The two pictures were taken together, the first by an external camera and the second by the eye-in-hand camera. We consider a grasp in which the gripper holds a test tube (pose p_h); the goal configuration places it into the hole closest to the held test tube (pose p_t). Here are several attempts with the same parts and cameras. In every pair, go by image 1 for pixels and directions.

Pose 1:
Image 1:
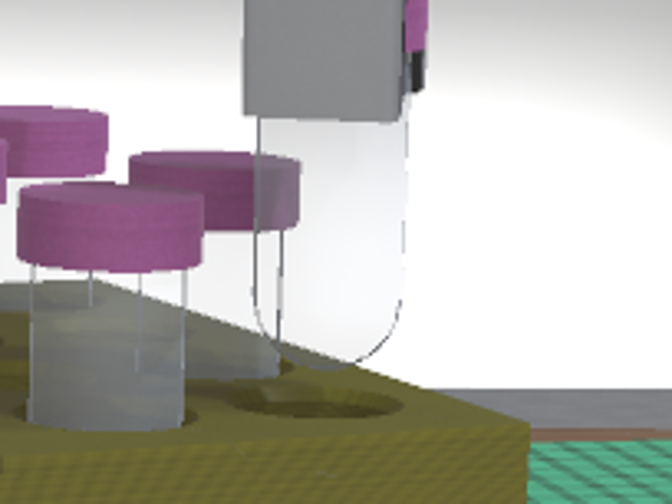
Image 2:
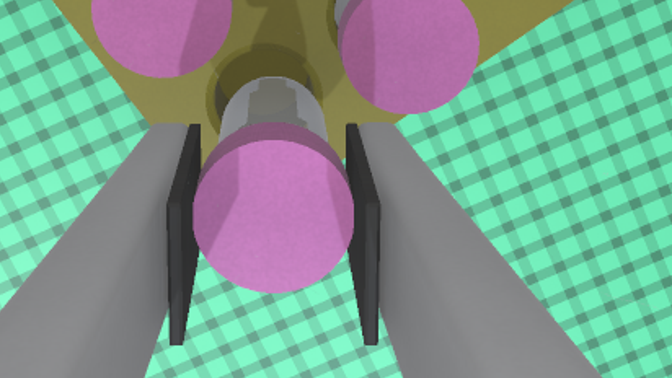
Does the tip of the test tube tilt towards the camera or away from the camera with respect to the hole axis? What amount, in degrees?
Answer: 1 deg away

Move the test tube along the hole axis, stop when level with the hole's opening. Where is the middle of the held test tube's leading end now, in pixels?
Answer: [324, 400]

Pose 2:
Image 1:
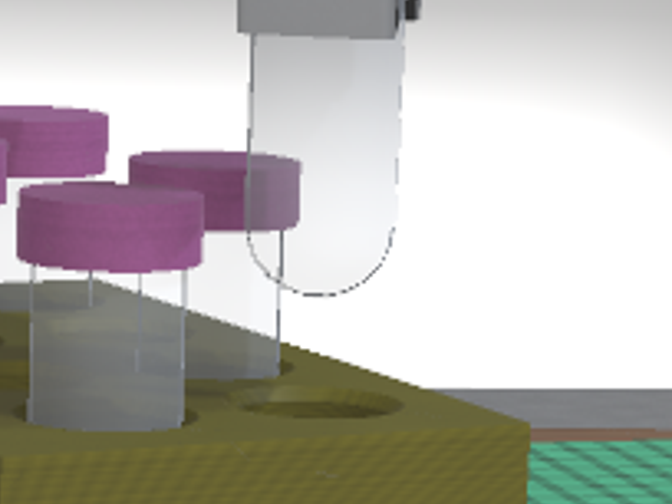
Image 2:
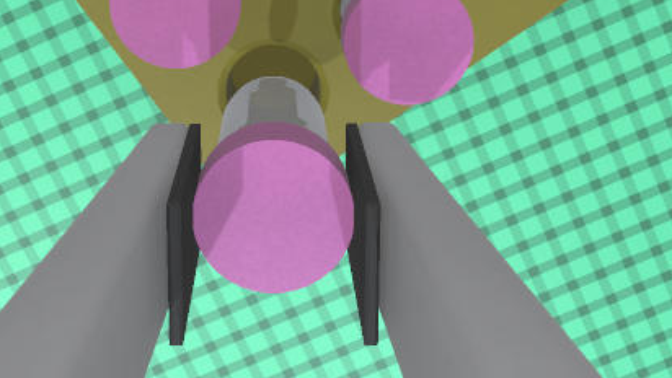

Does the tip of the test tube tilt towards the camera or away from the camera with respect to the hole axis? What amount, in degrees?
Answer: 0 deg

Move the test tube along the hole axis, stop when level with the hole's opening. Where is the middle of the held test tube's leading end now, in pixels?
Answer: [313, 402]

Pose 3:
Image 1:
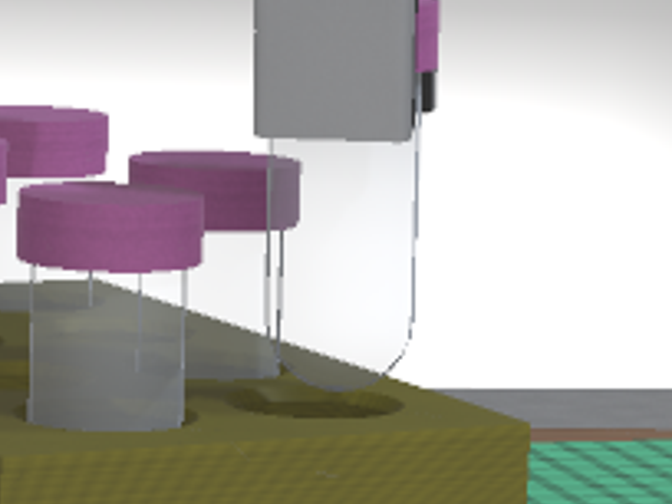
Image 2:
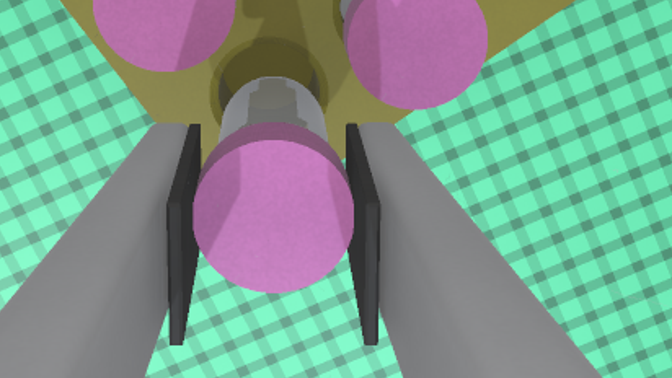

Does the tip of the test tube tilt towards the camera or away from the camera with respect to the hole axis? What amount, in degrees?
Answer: 1 deg away

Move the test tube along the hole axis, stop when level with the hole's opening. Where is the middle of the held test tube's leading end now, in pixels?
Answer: [337, 402]

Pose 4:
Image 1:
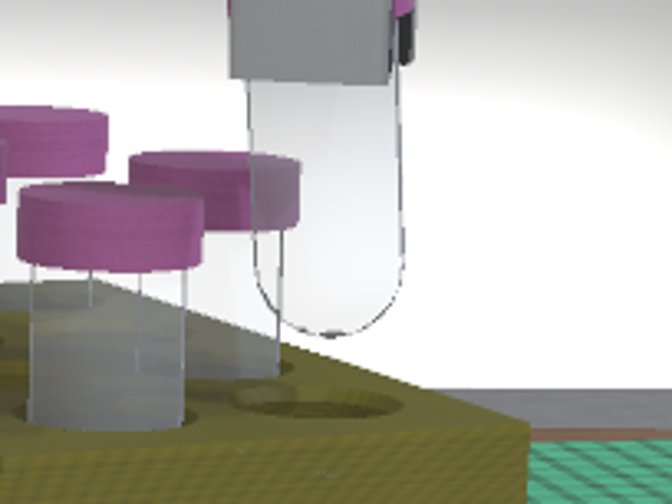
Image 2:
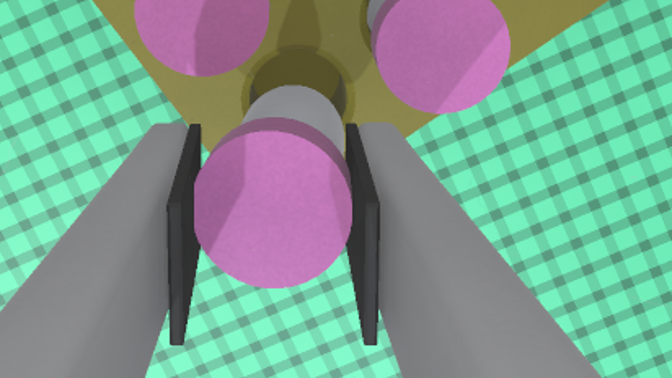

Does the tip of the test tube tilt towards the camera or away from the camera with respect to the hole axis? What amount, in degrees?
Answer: 5 deg away

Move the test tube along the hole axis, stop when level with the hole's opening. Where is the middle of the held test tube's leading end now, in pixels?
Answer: [329, 404]

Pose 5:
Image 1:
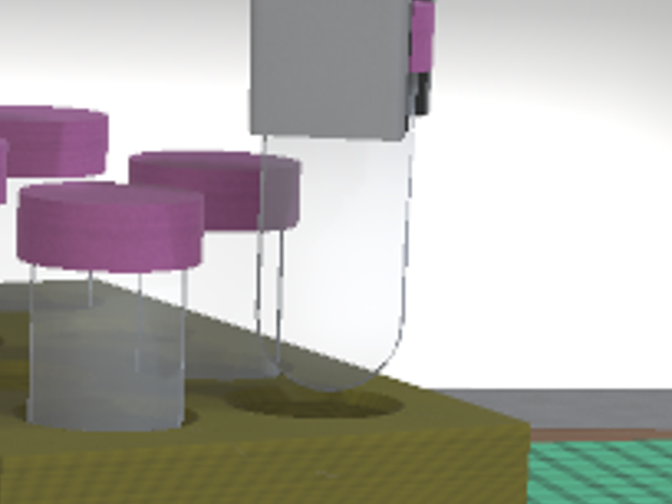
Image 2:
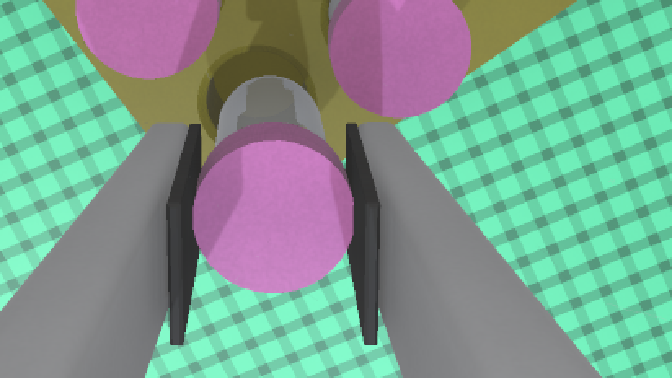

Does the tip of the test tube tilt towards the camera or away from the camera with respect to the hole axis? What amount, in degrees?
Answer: 1 deg towards

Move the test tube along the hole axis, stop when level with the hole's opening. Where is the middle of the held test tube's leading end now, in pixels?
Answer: [326, 399]

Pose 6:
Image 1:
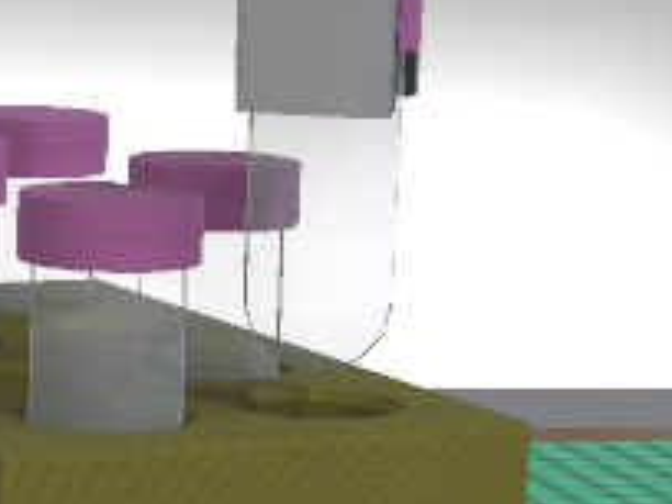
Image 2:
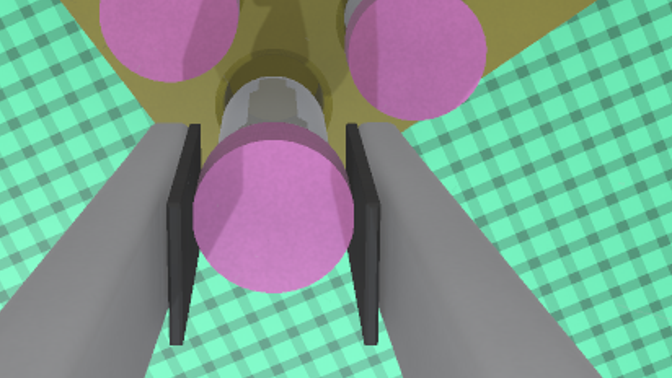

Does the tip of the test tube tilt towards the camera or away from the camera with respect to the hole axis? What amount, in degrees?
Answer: 0 deg

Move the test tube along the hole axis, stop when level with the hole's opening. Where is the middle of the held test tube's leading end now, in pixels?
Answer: [314, 402]
